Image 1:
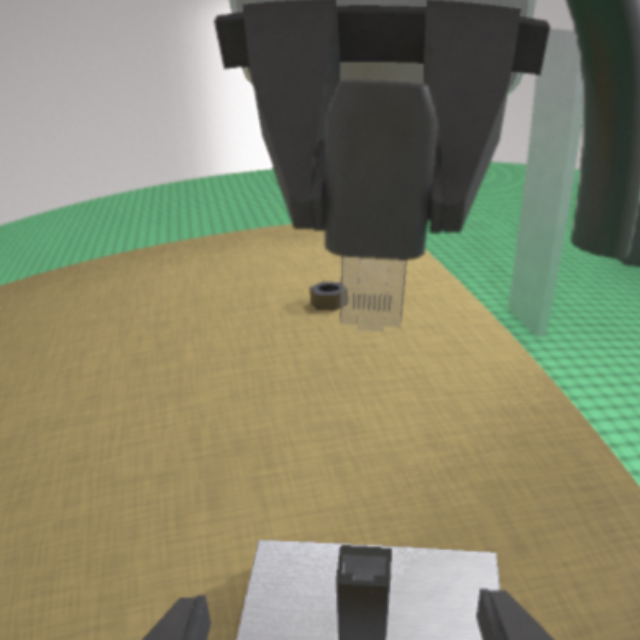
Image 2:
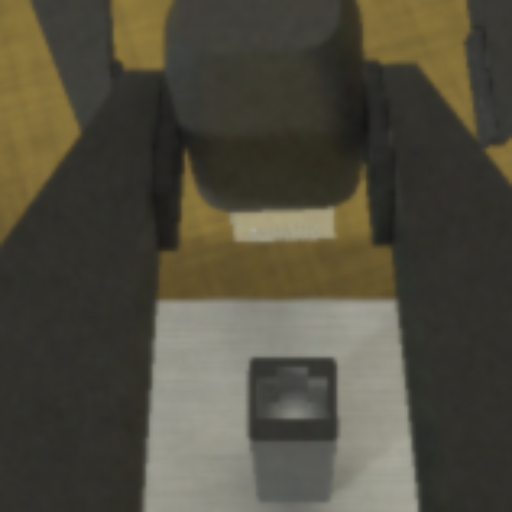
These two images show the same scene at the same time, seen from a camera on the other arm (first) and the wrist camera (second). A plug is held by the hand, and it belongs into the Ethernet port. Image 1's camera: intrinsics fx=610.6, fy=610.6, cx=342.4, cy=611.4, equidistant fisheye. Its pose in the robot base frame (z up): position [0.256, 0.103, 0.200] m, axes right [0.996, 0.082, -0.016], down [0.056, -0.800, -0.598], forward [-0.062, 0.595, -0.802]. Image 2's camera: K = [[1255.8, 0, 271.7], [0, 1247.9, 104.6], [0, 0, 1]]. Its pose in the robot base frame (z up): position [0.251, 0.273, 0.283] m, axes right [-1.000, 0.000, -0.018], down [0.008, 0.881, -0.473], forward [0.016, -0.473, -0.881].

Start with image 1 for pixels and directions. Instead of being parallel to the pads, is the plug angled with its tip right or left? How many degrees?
Left, 2°
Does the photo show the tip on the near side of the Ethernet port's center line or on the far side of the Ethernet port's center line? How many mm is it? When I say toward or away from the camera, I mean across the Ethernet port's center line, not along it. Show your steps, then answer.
Image 1: tip at (370, 319), Ethernet port at (364, 565)
Image 2: tip at (284, 215), Ethernet port at (292, 398)
Let g be the gap along the axis, d the offset away from image 1's camera, and s the offset to the right in image 1
s ≈ 0.6 mm
In image 1 it looks 48.0 mm out along the axis: 0.66 g + 0.75 d = 48.0
In image 2 it looks 21.3 mm out along the axis: 0.26 g - 0.97 d - 0.04 s = 21.3
Solving: g = 74.9 mm, d = -1.9 mm
Final answer: Near side, 1.9 mm
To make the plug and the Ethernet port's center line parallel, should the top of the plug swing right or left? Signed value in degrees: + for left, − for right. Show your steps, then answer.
Tip at (370, 319)
30 mm back along its center line: (378, 171)
If it were straight, that would be at (372, 171)
The difference has a component of 6.9 px right
At about 5.91 px/mm, that's 6.9 / 5.91 = 1.2 mm
Its top leans asin(1.2 / 30) = 2° that way, so its tip points left
Final answer: 2
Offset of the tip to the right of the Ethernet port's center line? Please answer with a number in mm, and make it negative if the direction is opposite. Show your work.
Tip at (370, 319), Ethernet port at (364, 565)
Gap along the axis ≈ 75.3 mm
Pushed straight in, it lands at (366, 570)
Its miss has a component of 2.3 px right
Scale that way ≈ 3.59 px/mm
Offset = 2.3 / 3.59 = 0.6 mm
Final answer: 0.6
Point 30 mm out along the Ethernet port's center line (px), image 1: (365, 484)
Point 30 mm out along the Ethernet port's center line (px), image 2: (292, 345)
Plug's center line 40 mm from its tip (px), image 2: (263, 42)
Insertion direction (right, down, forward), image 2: [0.02, 0.47, 0.88]
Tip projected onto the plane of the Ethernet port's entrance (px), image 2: (288, 387)
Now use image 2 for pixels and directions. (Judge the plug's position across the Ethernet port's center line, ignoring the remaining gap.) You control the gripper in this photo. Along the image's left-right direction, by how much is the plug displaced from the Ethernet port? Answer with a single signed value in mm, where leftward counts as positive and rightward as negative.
+0.7 mm
